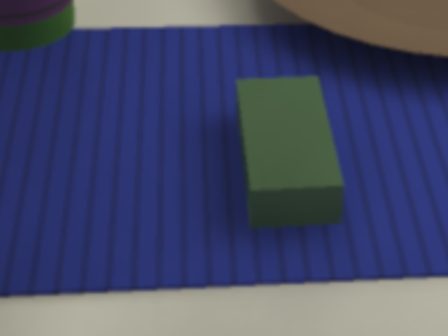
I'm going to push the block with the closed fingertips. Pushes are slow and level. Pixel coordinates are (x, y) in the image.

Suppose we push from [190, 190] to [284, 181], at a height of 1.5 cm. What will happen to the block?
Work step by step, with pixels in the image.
In the image, it goes mostly right.
The center of mass is at [286, 147]. Projected to the push's height, it's at [286, 138].
The push's line passes below the center of mass.
Pushing right, below the center of mass, turns it counterclockwise.
Answer: It slides, and turns counterclockwise by about 25° (seen from above).
